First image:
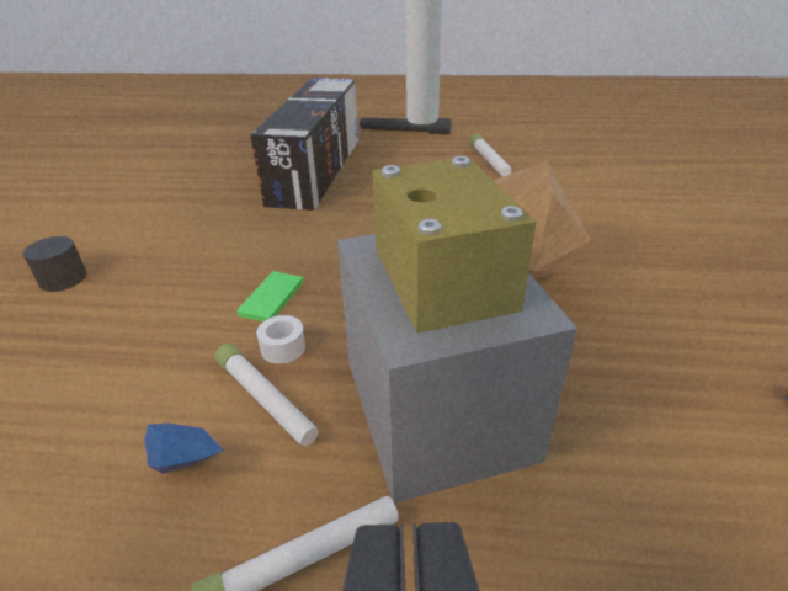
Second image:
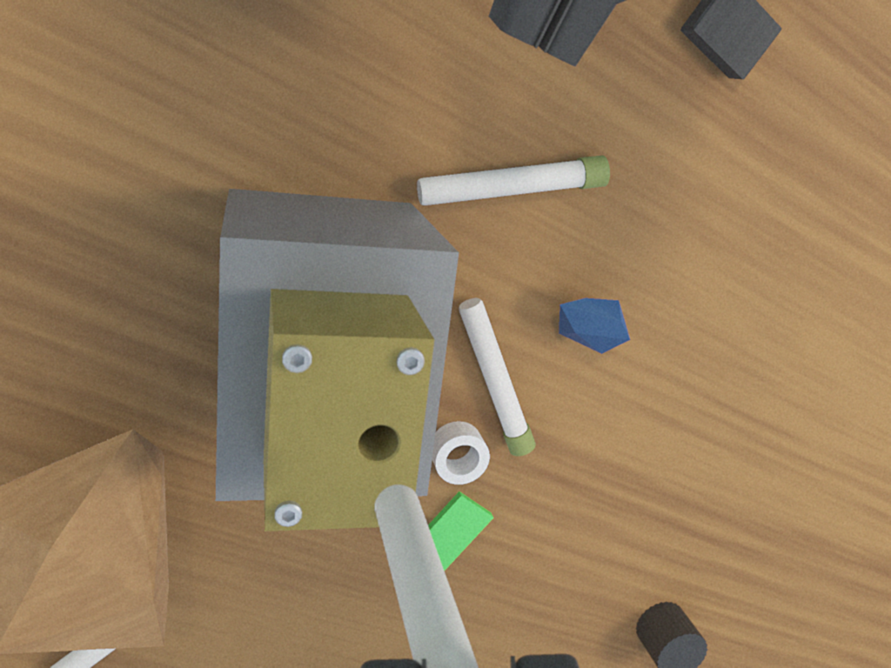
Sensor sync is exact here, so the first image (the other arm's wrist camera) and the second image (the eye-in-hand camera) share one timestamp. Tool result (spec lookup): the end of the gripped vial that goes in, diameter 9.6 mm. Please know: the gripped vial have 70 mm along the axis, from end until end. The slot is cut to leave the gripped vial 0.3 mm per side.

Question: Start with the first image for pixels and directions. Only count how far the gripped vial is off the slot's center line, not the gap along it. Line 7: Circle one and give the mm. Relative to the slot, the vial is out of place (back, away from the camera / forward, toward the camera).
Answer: Back, away from the camera, 1 mm
